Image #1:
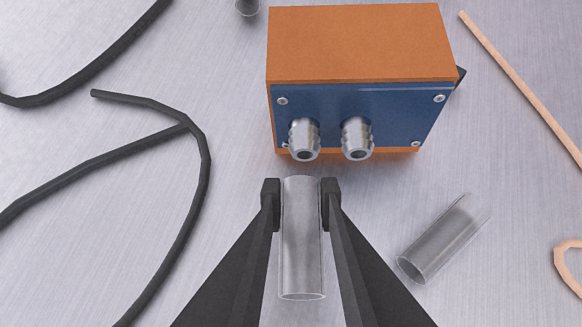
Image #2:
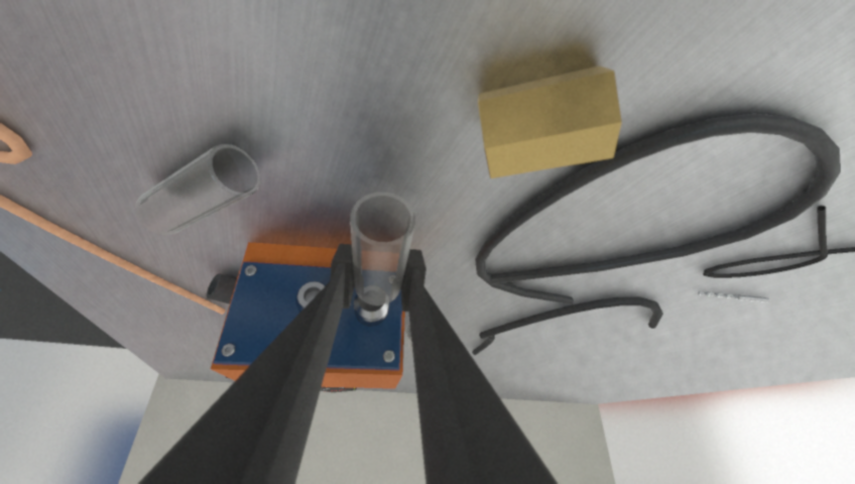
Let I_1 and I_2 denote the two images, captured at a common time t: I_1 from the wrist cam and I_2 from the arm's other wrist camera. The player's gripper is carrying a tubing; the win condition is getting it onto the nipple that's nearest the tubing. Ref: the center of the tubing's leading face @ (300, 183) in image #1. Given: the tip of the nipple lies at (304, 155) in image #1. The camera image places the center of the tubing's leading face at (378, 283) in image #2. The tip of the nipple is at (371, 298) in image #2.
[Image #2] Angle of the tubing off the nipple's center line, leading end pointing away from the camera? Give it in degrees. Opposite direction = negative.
0
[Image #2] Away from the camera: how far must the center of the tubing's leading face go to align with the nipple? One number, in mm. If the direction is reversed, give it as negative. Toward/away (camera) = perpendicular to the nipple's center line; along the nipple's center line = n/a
-1.3
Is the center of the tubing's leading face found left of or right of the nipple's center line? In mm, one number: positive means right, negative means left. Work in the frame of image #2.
2.3
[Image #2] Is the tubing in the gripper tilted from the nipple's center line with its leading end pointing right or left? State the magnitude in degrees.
0°
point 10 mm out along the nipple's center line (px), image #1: (305, 173)
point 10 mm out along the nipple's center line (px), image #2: (372, 290)
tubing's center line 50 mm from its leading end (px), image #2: (383, 219)
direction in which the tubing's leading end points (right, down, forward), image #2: [-0.15, 0.50, 0.86]
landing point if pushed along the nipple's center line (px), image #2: (377, 296)
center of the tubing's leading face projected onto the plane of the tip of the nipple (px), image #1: (300, 156)
